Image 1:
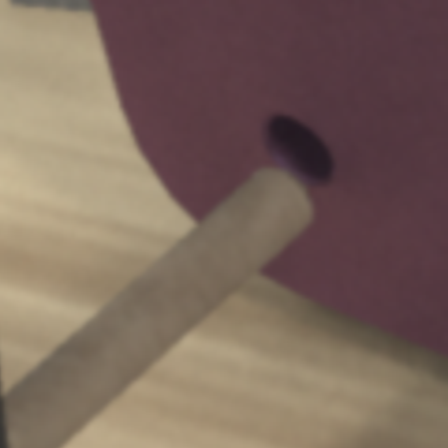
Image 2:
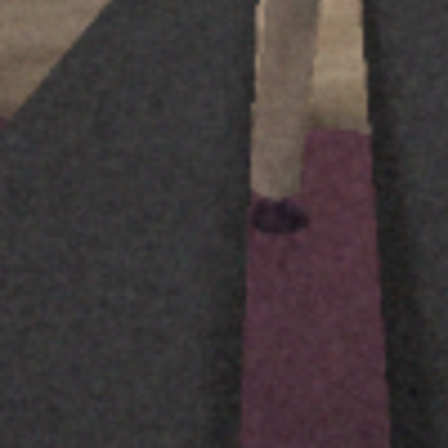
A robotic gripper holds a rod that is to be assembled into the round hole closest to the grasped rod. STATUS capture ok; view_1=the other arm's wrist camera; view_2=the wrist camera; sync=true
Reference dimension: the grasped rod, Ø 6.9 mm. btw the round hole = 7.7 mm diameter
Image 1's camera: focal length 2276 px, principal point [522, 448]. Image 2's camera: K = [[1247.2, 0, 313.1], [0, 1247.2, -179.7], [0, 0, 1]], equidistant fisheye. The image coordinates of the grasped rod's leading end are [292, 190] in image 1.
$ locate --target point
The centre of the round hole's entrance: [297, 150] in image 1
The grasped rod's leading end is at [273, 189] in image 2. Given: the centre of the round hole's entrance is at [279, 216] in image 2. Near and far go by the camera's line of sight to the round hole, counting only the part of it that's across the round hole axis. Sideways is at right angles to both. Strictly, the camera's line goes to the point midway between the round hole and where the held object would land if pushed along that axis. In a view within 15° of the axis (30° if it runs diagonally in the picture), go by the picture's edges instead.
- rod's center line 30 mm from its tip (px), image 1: [71, 386]
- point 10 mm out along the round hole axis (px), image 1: [236, 216]
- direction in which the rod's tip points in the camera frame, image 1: [0.61, -0.64, 0.46]
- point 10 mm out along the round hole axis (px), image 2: [277, 157]
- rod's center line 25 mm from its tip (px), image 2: [290, 33]
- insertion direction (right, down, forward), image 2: [0.01, 0.94, 0.34]
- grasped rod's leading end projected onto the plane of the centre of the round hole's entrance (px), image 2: [274, 205]
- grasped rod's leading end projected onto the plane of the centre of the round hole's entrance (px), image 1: [309, 172]
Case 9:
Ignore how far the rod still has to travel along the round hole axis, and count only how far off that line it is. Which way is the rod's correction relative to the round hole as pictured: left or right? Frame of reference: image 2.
Right
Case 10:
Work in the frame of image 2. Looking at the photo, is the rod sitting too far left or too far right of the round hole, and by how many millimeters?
Too far left, 0.7 mm
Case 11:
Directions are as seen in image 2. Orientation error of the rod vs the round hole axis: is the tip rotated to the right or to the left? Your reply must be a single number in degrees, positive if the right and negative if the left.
-6.3
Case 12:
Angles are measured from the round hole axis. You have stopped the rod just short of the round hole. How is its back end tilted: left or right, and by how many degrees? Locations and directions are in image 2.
Right, 6.3°
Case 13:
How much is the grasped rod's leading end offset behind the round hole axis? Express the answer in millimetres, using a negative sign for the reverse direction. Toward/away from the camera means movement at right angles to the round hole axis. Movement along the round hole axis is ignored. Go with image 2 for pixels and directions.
2.5
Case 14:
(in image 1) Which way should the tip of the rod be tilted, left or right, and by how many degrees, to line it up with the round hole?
Left, 5.0 degrees
